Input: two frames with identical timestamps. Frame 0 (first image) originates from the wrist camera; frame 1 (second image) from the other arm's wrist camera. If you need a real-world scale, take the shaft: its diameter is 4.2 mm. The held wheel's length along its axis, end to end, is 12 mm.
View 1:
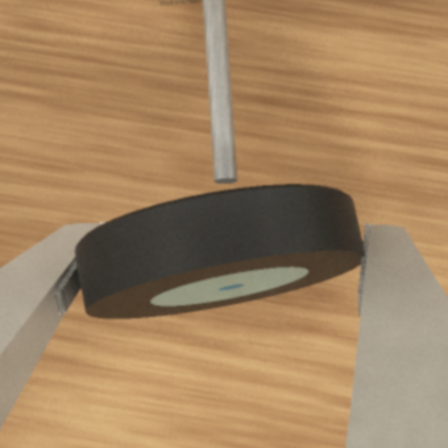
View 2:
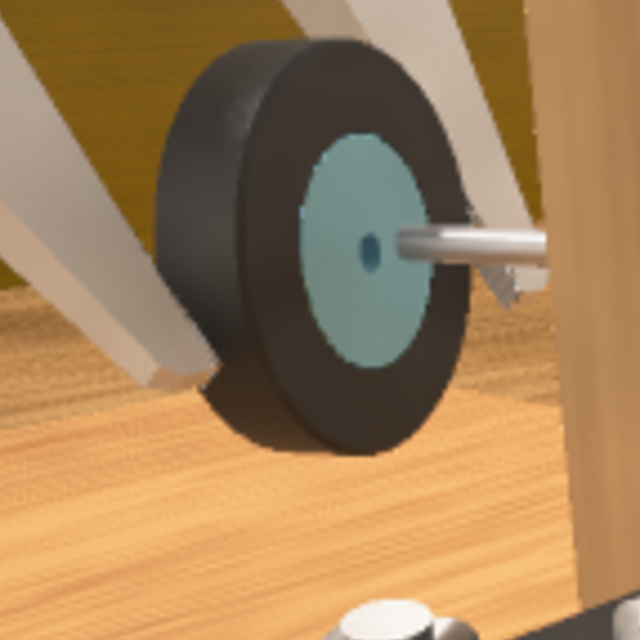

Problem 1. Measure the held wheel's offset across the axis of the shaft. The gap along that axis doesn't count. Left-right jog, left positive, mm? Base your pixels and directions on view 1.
-1.8 mm
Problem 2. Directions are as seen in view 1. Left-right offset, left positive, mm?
1.8 mm
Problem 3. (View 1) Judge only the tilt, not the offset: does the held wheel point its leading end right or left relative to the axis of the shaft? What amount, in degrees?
7° left
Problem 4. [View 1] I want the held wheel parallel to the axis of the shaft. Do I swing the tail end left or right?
Left
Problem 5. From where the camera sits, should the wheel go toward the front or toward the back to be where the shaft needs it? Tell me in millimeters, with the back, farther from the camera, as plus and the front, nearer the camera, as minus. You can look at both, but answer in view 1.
-2.2 mm
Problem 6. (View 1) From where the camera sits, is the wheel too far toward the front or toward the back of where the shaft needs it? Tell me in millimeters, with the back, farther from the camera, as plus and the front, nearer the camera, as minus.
+2.2 mm
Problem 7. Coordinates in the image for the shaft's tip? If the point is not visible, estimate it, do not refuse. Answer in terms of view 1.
[225, 181]
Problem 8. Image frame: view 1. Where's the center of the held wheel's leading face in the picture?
[218, 225]
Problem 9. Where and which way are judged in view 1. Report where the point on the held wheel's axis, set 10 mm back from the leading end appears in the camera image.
[229, 279]
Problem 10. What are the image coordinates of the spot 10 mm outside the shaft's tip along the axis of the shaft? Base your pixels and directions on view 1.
[229, 235]
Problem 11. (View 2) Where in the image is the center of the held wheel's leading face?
[370, 252]
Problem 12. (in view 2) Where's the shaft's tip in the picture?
[406, 242]
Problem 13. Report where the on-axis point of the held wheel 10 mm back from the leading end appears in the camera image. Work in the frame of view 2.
[301, 251]
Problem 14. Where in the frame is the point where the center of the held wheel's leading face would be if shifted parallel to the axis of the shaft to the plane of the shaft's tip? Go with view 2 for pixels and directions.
[420, 255]
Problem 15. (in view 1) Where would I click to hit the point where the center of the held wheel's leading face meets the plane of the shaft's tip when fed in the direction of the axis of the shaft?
[216, 184]
